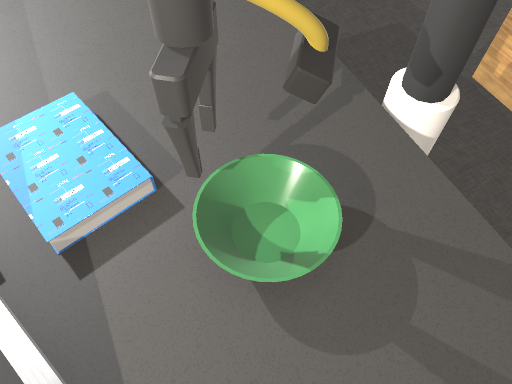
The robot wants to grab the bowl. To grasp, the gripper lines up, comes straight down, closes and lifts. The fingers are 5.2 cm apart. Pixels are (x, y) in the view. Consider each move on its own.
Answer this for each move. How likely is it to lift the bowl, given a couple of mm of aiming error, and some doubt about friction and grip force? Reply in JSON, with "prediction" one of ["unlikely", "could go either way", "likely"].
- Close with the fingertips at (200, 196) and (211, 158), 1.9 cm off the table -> {"prediction": "unlikely"}
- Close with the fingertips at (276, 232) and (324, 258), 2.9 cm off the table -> {"prediction": "unlikely"}
